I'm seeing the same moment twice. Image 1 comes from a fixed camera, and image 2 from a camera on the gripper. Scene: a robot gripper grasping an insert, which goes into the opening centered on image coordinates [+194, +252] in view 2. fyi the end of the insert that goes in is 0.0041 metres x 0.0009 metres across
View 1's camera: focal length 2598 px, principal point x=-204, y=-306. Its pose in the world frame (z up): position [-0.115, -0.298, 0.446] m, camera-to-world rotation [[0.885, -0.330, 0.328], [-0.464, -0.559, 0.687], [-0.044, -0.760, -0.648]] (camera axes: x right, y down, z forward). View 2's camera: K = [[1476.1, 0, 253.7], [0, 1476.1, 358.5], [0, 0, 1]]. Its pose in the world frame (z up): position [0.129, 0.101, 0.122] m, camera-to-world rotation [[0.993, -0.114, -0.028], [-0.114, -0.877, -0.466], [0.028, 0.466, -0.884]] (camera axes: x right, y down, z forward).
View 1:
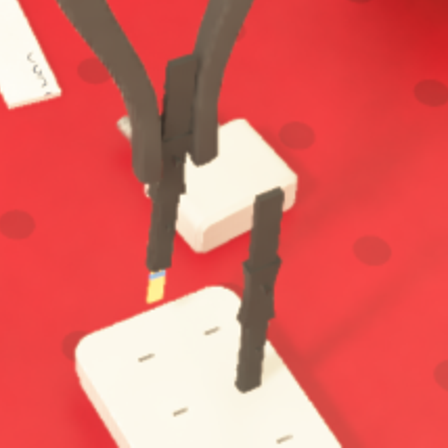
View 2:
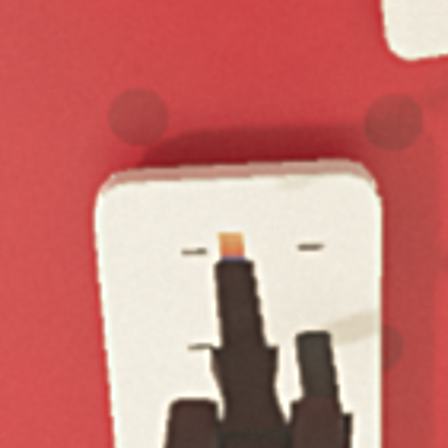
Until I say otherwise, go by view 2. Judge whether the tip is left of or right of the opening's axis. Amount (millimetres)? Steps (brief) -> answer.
Tip at x=230, y=234, opening at x=194, y=252
Gap along the axis ≈ 11.0 mm
Pushed straight in, it lands at x=229, y=207
Its miss has a component of 34.7 px right
Scale that way ≈ 6.37 px/mm
Offset = 34.7 / 6.37 = 5.4 mm
=> 5.4 mm right
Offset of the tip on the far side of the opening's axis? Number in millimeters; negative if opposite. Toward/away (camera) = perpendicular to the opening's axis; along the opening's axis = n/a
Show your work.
View 2: tip at x=230, y=234, opening at x=194, y=252
View 1: tip at x=154, y=299, opening at x=146, y=357
Let g be the gap along the axis, d the offset away from view 2's camera, and s the offset to the right in view 2
s ≈ 5.4 mm
In view 2 it looks -2.8 mm out along the axis: 0.4 g + 0.92 d - 0.03 s = -2.8
In view 1 it looks 14.0 mm out along the axis: 0.58 g - 0.71 d + 0.41 s = 14.0
Solving: g = 11.0 mm, d = -7.6 mm
=> -7.6
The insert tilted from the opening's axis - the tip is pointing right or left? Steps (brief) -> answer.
Tip at x=230, y=234
50 mm back along its center line: x=249, y=396
If it were straight, that would be at x=235, y=398
The difference has a component of 13.5 px right
At about 8.38 px/mm, that's 13.5 / 8.38 = 1.6 mm
Its tail end leans asin(1.6 / 50) = 2° that way, so its tip points left
=> Left
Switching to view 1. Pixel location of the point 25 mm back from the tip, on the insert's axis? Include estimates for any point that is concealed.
x=162, y=233
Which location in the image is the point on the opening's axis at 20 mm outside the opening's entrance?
x=150, y=307
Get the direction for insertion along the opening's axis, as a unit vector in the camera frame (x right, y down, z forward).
[0.04, 0.76, 0.65]
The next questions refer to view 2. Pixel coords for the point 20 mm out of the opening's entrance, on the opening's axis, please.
x=193, y=307
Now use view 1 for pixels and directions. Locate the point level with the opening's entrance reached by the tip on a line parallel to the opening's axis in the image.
x=152, y=326
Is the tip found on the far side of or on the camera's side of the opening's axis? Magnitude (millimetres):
9.4 mm to the far side
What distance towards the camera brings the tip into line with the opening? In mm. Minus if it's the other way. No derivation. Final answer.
9.4
